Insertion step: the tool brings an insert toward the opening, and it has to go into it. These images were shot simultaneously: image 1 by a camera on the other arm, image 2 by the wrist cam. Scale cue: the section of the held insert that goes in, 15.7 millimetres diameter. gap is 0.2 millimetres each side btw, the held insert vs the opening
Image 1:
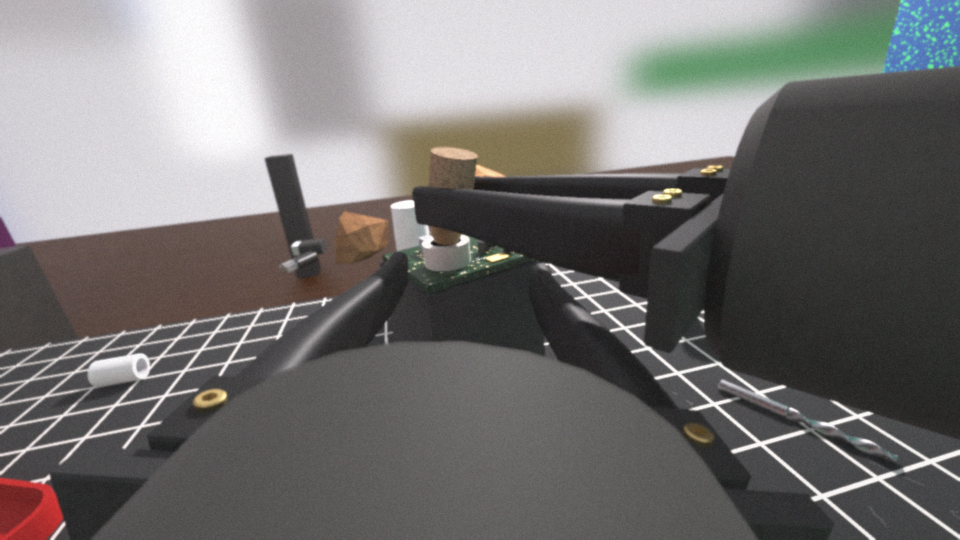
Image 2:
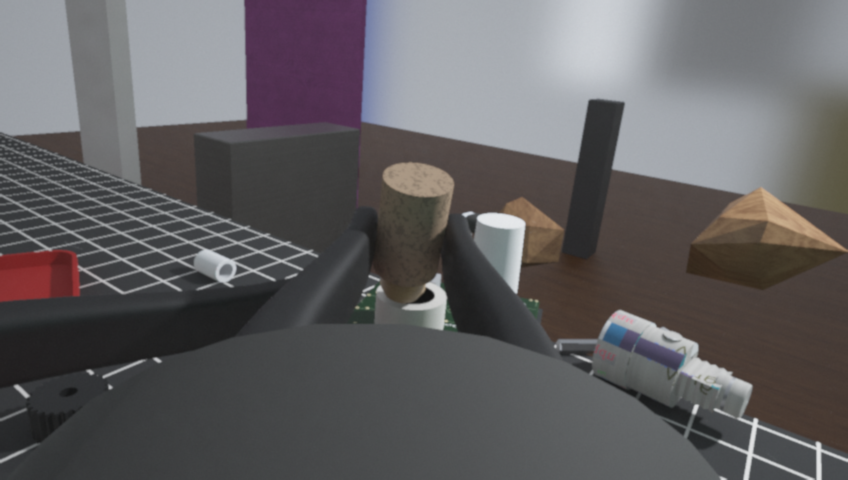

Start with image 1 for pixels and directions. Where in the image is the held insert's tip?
(445, 239)

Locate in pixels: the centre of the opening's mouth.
(445, 241)

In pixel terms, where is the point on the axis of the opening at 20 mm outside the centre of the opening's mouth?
(441, 204)

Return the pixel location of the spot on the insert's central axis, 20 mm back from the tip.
(449, 202)

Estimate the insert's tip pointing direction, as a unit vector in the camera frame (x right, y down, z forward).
[-0.14, 0.87, 0.47]

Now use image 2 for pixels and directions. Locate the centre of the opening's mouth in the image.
(411, 293)

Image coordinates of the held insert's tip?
(401, 291)

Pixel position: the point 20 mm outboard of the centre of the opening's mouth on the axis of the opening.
(415, 240)

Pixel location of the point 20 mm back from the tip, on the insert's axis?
(408, 244)

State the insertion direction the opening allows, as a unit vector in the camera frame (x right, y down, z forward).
[-0.08, 0.95, 0.32]

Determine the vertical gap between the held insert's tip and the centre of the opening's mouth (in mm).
2 mm

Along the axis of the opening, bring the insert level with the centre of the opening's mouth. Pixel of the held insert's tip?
(401, 297)

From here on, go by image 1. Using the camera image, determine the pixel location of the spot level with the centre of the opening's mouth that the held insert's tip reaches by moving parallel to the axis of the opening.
(446, 244)

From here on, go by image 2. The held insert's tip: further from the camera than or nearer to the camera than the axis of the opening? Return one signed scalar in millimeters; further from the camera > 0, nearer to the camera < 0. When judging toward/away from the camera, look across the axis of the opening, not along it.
-4

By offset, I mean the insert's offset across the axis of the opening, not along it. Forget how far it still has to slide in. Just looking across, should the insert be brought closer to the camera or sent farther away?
farther away

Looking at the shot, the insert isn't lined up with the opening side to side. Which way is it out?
Left

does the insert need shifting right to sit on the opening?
yes

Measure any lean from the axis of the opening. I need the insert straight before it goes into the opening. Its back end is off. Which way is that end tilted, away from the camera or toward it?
Toward the camera.

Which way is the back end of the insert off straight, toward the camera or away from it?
Toward the camera, by 14°.
